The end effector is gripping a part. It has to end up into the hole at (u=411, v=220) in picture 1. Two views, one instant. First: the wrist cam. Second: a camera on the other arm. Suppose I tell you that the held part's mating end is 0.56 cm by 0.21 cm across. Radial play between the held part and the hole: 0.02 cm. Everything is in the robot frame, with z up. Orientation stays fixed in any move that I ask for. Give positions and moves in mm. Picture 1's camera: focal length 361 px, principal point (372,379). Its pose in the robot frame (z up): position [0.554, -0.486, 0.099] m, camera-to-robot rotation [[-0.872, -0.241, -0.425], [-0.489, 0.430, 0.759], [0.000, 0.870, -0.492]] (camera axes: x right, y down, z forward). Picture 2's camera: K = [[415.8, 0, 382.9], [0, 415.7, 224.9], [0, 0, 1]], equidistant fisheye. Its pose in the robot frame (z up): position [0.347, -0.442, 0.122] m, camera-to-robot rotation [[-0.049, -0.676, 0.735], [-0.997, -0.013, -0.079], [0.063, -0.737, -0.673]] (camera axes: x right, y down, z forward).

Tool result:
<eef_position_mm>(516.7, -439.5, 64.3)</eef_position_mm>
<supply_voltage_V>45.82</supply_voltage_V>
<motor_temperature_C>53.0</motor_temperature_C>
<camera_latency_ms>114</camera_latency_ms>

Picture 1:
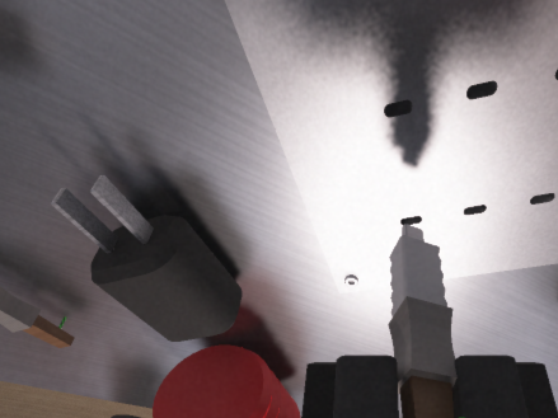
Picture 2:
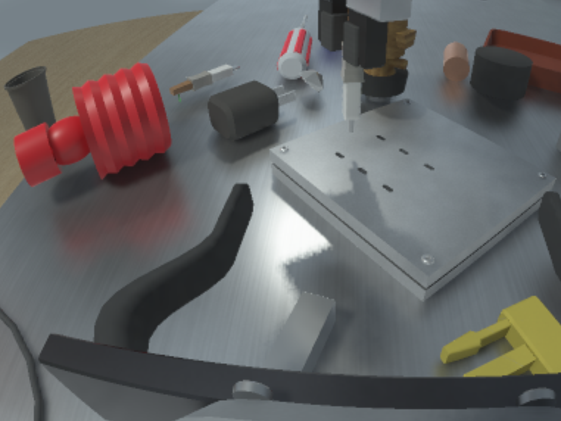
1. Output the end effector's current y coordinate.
-439.5
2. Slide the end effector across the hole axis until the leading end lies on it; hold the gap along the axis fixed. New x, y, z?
(512.8, -434.4, 64.3)
